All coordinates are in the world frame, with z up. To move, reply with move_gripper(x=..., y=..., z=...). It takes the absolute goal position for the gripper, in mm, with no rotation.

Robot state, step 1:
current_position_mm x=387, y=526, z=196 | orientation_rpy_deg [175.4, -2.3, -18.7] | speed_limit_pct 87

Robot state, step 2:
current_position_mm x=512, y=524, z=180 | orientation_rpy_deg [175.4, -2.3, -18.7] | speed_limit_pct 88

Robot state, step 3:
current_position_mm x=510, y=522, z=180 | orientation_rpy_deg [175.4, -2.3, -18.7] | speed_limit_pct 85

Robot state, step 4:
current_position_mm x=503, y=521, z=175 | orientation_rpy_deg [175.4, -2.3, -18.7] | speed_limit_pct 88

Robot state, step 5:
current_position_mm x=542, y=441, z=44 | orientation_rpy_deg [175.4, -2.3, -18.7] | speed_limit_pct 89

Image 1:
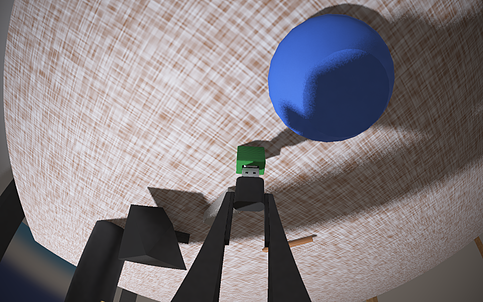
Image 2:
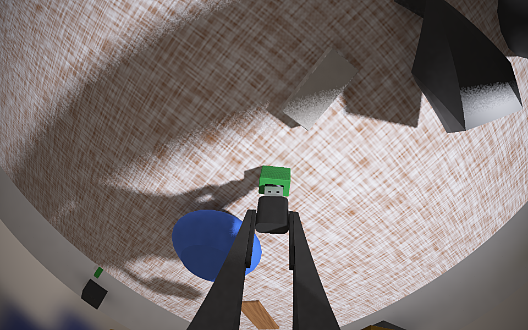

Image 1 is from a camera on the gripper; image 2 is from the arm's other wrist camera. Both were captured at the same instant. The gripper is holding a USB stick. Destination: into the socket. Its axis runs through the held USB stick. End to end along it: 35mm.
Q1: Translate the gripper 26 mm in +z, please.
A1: move_gripper(x=542, y=441, z=70)
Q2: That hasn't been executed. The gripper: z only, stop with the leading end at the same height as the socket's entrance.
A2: move_gripper(x=542, y=441, z=42)
